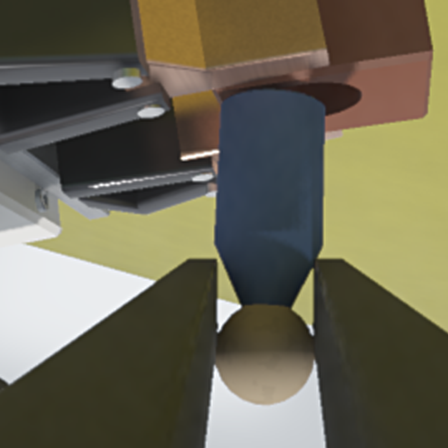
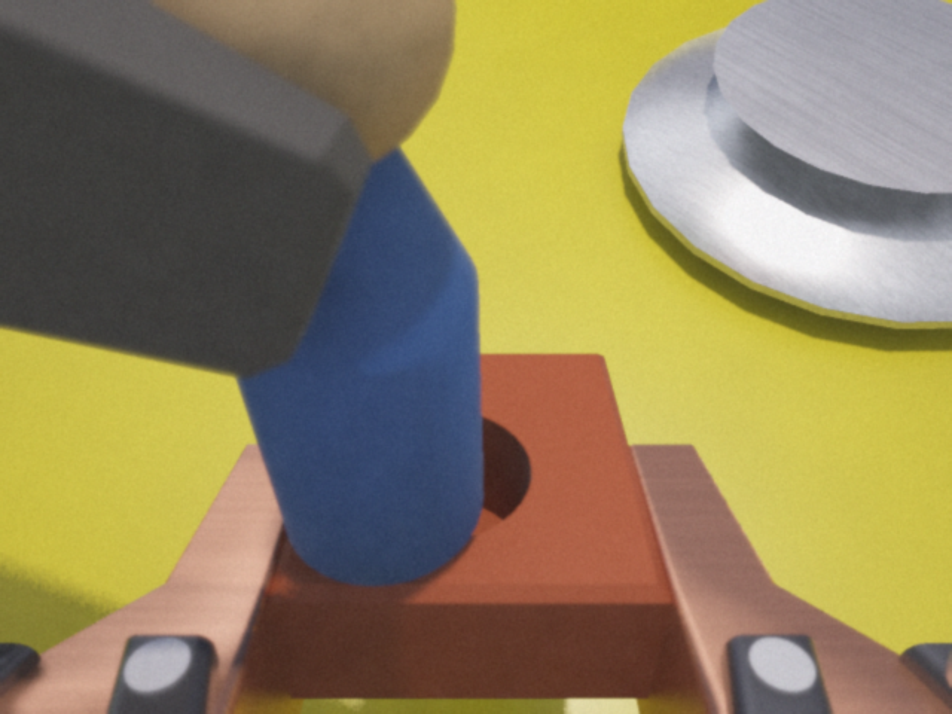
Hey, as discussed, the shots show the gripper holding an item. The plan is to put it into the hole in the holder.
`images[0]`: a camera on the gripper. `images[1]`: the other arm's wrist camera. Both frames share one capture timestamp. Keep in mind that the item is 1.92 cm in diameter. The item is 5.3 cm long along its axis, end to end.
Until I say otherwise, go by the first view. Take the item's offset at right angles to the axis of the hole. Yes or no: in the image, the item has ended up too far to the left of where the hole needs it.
Yes

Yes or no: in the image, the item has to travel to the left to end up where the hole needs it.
No

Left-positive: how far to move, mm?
-6.5 mm

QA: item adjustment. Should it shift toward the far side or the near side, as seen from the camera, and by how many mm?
Far side, 4.1 mm

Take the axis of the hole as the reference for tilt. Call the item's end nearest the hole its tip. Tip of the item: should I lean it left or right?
Left.
